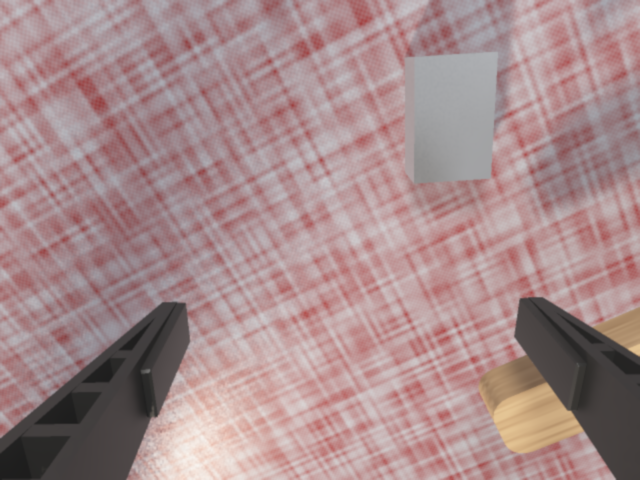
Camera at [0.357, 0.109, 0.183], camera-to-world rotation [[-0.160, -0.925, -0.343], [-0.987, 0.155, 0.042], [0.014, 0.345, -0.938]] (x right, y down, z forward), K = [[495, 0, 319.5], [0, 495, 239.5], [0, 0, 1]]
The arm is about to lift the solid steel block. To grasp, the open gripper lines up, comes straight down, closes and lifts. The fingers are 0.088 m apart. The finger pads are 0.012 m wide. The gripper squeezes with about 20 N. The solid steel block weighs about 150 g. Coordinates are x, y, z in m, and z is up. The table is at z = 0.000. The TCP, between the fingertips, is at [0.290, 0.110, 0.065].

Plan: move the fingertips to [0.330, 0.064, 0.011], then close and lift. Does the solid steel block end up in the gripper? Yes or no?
Yes
